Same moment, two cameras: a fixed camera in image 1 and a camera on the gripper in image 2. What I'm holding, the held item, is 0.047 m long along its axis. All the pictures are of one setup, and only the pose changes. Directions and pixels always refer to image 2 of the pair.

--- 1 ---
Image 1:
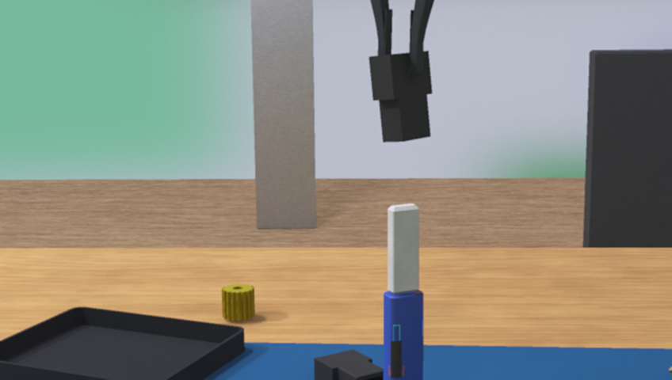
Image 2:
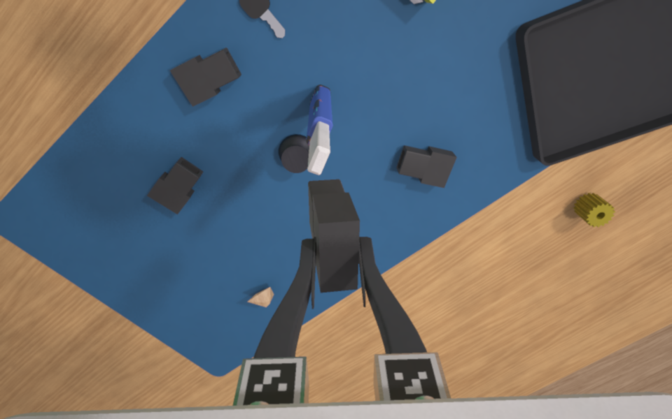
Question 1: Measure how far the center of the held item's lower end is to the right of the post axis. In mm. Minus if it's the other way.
3.2
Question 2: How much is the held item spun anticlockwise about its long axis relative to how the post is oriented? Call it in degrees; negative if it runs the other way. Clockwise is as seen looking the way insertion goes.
22
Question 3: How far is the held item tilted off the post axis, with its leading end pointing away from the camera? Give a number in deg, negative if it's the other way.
1
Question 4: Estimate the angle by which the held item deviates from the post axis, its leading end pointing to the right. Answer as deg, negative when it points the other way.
-7
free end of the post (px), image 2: (318, 162)
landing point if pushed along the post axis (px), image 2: (324, 172)
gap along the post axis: 35.4 mm

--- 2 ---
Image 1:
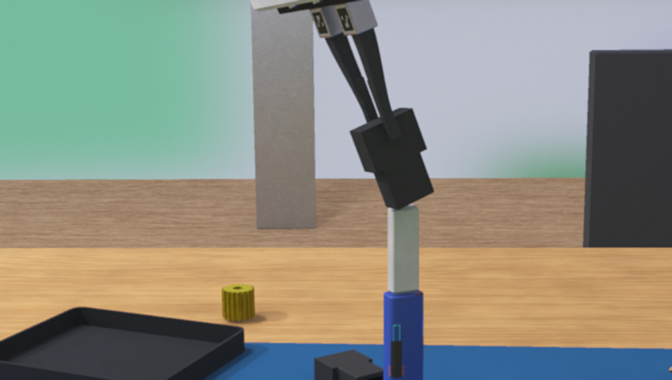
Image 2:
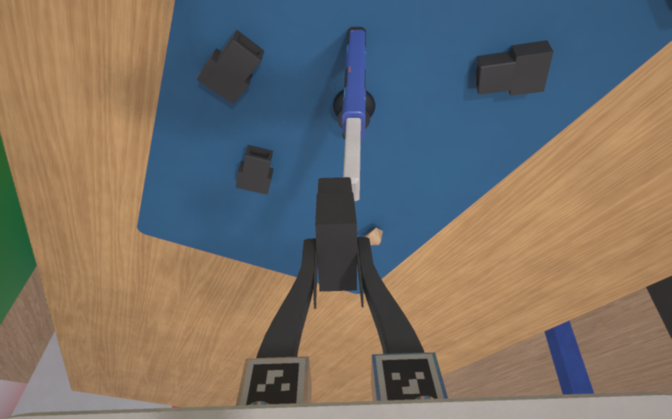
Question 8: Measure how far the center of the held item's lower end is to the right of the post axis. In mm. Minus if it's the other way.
-7.6
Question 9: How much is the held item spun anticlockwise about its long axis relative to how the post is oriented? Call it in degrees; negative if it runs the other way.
0
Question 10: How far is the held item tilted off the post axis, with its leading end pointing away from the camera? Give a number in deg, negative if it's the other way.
20
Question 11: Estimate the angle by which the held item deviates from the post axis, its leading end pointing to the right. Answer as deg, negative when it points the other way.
-3
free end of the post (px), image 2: (351, 192)
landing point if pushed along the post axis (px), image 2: (335, 192)
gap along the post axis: 4.6 mm

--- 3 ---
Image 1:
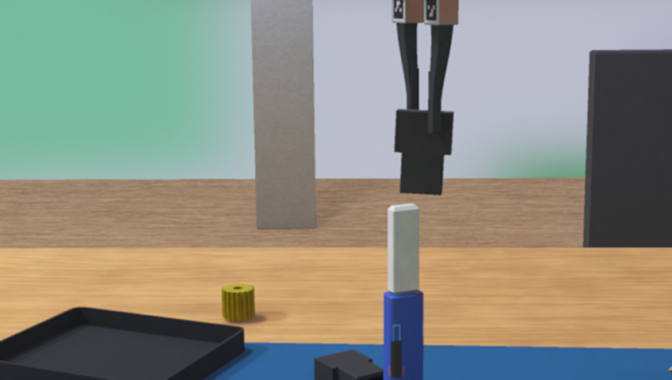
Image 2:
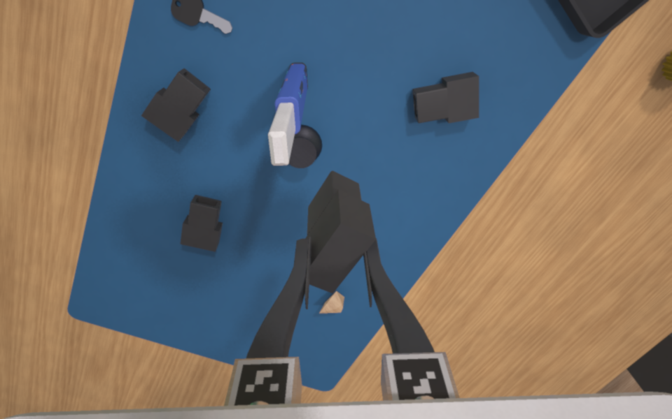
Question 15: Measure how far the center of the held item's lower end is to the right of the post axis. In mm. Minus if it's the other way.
27.6
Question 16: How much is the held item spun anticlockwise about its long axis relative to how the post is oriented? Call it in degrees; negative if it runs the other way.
-32
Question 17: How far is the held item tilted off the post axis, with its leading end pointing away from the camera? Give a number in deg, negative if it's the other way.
-3
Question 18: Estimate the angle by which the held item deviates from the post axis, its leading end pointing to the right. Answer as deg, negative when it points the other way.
-1
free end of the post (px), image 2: (278, 150)
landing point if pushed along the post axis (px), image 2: (333, 194)
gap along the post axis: 1.0 mm
